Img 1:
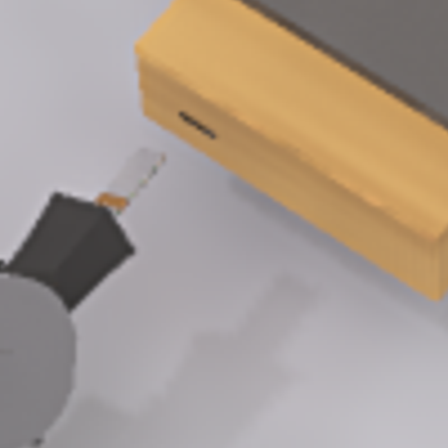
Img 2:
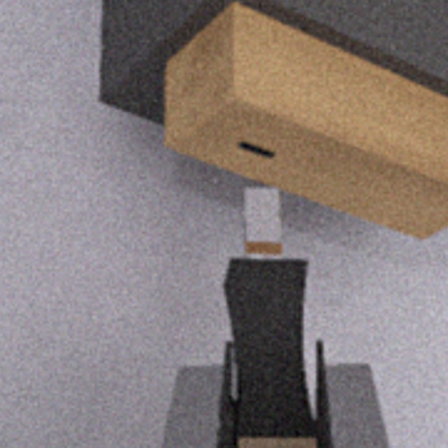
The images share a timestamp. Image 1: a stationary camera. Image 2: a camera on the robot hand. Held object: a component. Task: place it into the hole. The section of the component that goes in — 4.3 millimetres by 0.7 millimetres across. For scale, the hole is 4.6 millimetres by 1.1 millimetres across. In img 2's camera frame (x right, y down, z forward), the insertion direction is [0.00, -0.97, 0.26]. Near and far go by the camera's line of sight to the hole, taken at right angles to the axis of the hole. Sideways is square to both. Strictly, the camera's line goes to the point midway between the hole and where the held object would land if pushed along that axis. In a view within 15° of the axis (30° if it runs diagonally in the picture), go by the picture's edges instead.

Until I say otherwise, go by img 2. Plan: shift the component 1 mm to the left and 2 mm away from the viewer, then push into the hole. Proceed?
Not yet. Tilt the component's back end 2 degrees to the left, pivoting on its tip. Turn it 28 degrees clockwise, as seen from its back end. Then make that move, and push it straight in.
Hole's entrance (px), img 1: (198, 125)
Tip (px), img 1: (153, 152)
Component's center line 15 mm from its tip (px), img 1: (68, 253)
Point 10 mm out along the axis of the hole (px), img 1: (140, 191)
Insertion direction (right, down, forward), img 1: [0.58, -0.64, 0.51]
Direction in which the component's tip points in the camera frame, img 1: [0.55, -0.64, 0.54]
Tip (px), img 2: (261, 189)
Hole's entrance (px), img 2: (256, 150)
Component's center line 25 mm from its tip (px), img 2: (270, 397)
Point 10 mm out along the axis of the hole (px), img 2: (256, 228)
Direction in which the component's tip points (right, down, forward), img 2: [-0.04, -0.97, 0.26]
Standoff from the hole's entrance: 6 mm
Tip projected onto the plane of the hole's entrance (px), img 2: (260, 139)
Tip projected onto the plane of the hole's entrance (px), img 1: (190, 110)
